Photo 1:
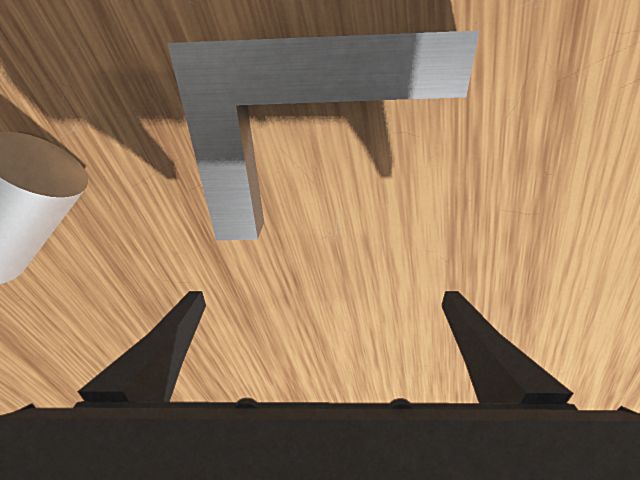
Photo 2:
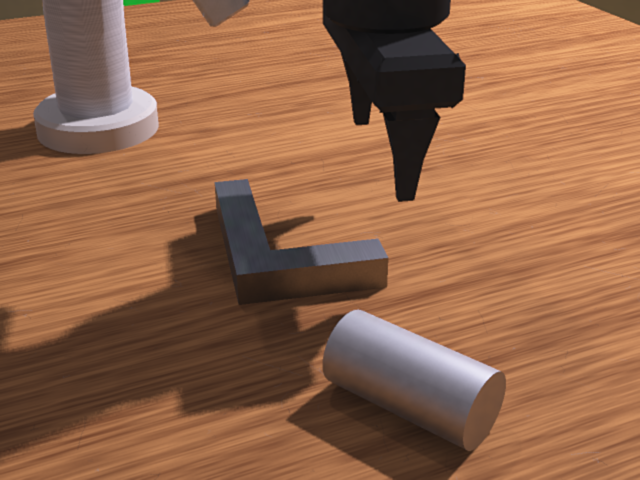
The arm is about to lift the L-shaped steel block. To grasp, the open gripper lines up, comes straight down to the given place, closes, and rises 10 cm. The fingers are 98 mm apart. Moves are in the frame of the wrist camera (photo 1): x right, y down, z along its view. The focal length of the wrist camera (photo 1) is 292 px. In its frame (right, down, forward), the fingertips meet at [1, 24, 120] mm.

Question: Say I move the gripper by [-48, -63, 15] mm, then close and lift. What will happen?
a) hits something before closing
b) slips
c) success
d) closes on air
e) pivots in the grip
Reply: c

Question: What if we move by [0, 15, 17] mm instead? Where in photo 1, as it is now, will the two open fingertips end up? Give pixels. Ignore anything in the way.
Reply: [218, 323] and [427, 323]

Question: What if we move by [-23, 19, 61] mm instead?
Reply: [205, 309] and [363, 309]
